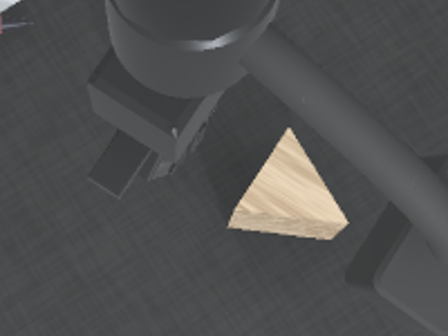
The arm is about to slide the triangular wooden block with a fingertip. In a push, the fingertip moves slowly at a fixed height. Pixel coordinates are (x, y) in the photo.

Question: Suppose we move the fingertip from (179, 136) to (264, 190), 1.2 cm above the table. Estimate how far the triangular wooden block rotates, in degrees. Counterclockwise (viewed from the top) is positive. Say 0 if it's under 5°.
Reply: 0
